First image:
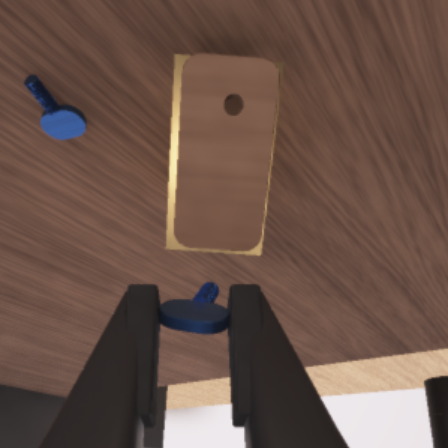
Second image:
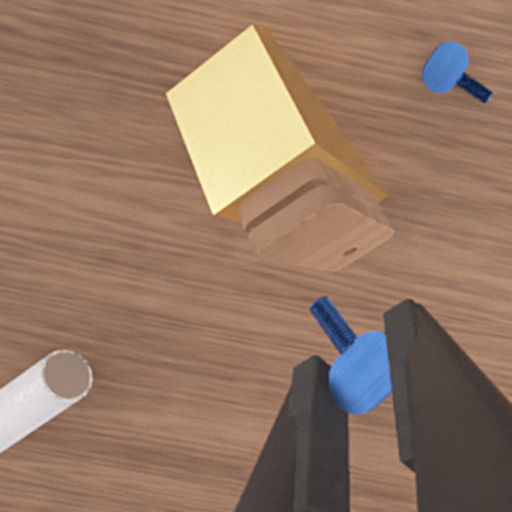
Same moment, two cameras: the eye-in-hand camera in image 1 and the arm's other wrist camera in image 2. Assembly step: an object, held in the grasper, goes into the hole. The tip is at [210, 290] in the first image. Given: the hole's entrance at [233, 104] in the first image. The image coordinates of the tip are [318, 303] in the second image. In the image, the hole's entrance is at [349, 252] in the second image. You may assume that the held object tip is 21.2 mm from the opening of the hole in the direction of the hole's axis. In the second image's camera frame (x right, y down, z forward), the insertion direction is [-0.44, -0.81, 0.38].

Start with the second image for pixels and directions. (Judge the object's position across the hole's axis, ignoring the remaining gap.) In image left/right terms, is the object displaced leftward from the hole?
Yes
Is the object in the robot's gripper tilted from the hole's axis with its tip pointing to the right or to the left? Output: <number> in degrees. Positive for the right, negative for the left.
-11
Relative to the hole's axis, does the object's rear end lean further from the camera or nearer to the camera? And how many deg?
nearer, 11°
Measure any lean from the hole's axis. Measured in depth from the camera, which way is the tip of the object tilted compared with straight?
Away from the camera
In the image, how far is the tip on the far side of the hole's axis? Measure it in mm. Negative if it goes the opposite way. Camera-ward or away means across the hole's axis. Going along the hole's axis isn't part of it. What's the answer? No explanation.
-46
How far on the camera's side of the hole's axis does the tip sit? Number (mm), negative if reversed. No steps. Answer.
46
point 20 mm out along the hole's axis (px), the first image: [241, 88]
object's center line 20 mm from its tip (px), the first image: [191, 319]
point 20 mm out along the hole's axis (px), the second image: [377, 307]
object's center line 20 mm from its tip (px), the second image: [375, 382]
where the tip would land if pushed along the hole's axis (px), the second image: [280, 220]
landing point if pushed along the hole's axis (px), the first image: [207, 274]
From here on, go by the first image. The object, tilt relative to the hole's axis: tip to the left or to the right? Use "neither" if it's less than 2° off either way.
right
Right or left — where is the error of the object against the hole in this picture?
Left
